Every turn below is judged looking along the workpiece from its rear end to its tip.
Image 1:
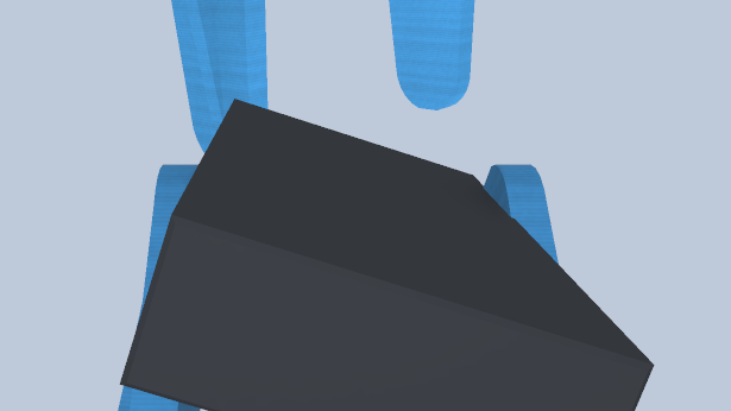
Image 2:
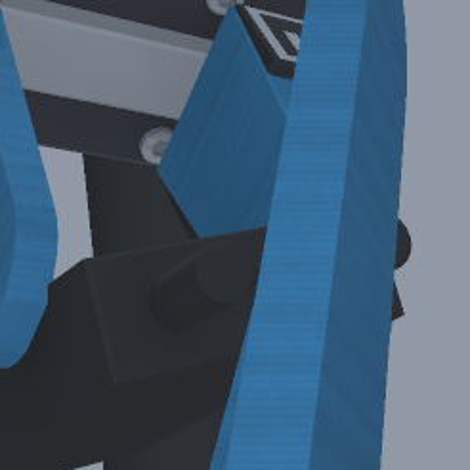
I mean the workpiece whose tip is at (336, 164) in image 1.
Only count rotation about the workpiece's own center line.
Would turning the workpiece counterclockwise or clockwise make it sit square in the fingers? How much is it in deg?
18° counterclockwise

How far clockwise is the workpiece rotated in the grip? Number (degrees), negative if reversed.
18
